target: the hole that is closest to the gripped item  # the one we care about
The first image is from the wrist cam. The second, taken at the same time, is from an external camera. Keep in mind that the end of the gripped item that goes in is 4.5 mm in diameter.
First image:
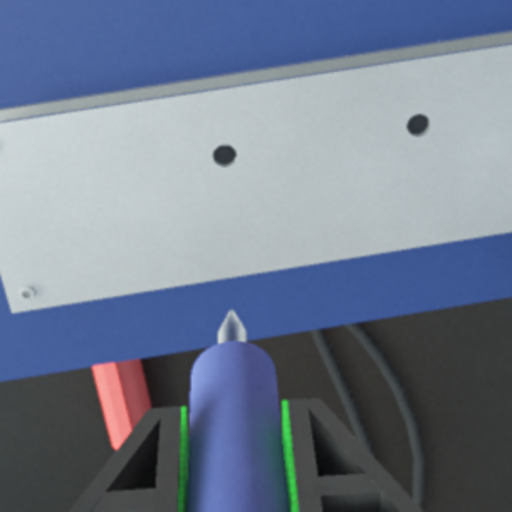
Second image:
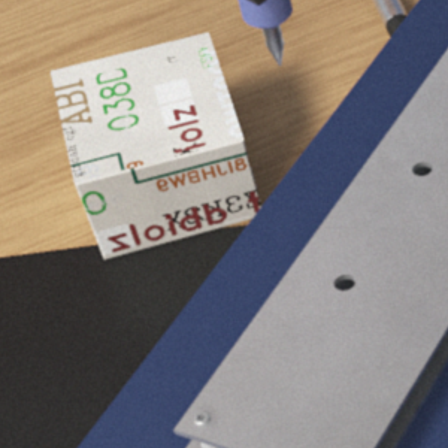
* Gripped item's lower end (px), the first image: (231, 311)
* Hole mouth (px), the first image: (224, 155)
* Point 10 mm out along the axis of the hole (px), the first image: (225, 171)
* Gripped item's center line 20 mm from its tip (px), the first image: (234, 389)
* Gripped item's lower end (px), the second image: (280, 65)
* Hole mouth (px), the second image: (344, 282)
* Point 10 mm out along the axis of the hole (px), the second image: (339, 259)
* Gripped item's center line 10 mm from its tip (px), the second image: (272, 34)
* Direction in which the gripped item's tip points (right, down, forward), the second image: [0.01, 0.67, 0.74]
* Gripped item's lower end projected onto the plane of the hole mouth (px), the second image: (330, 275)
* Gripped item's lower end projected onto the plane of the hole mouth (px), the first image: (225, 136)
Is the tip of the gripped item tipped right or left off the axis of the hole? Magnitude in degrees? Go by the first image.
0.0 degrees
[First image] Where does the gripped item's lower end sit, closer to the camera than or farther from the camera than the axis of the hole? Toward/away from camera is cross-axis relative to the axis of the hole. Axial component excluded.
Closer
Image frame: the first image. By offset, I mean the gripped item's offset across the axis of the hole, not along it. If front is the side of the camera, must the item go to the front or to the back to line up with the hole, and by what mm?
To the back, 5 mm.
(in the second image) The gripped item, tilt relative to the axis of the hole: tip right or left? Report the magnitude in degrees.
0.0 degrees
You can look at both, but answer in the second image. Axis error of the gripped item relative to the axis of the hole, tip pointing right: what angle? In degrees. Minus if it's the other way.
0.0
